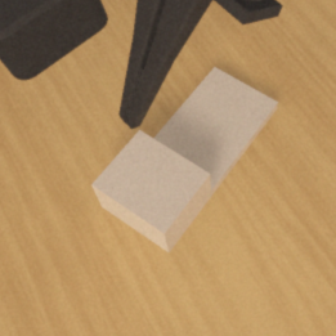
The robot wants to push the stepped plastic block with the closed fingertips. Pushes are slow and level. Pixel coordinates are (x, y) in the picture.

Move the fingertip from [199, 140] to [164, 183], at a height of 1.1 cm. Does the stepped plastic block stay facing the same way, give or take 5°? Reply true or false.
true
